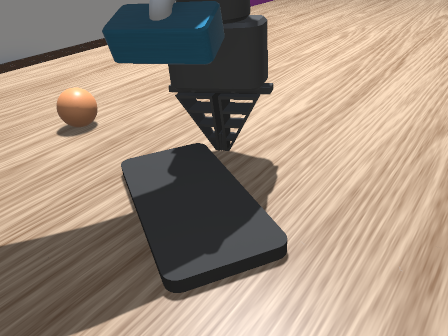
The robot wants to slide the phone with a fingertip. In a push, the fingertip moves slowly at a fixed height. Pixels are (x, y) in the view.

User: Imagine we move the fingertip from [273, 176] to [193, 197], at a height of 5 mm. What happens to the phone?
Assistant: It slides along with almost no turn.

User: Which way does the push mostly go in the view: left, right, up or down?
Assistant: left
